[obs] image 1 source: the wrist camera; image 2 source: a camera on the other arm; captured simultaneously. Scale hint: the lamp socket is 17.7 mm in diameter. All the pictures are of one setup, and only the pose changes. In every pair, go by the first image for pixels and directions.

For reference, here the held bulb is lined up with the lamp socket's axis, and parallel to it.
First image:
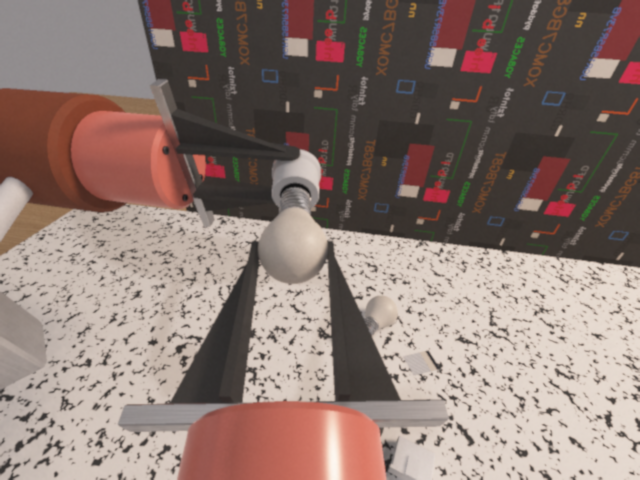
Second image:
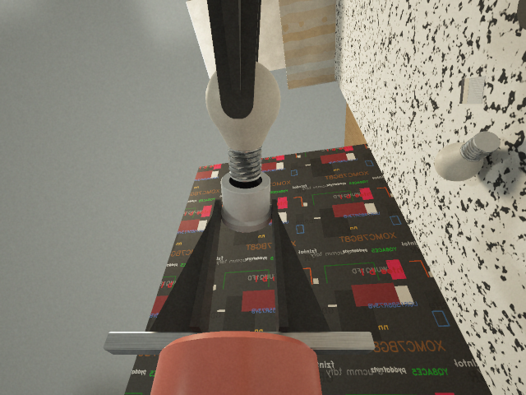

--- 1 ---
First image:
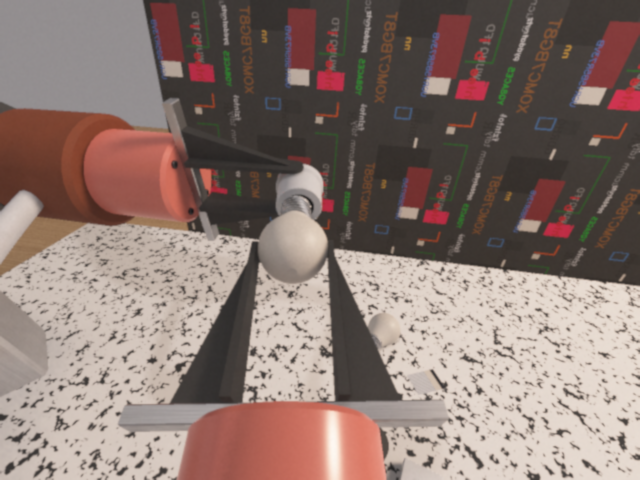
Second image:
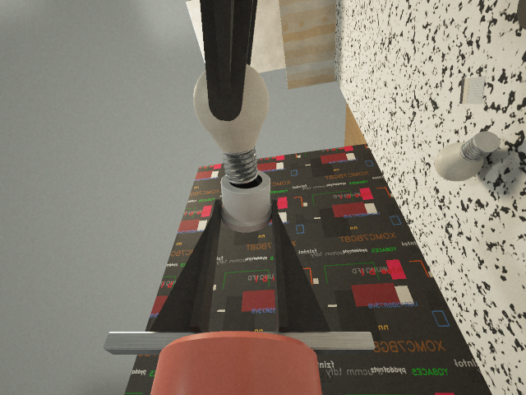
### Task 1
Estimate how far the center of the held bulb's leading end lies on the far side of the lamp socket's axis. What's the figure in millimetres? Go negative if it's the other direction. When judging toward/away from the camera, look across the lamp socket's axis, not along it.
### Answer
-2
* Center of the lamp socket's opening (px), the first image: (298, 207)
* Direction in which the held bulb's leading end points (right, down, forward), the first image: [-0.02, -0.61, 0.79]

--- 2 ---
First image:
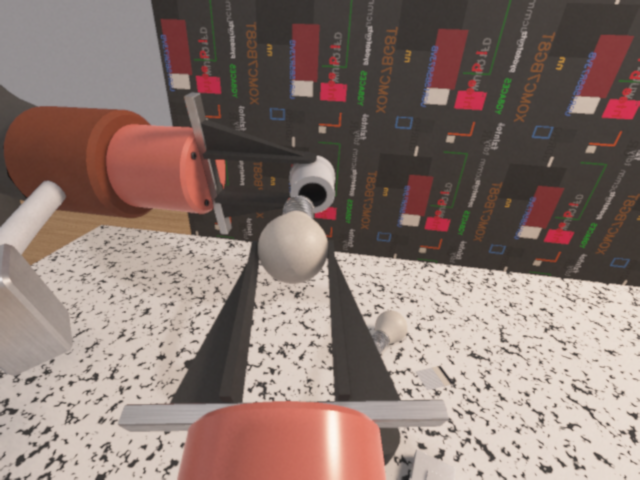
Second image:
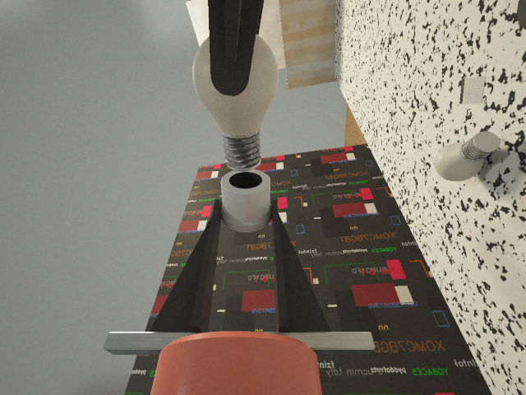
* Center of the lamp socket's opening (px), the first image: (312, 195)
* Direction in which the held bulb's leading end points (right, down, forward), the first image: [0.03, -0.61, 0.79]
